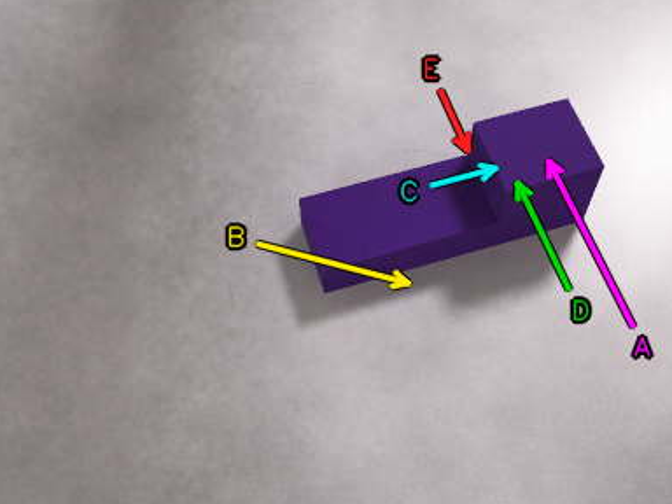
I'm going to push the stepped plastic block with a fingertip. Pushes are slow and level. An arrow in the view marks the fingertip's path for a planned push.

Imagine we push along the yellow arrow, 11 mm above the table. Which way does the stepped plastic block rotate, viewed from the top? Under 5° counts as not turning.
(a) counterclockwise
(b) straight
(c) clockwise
a
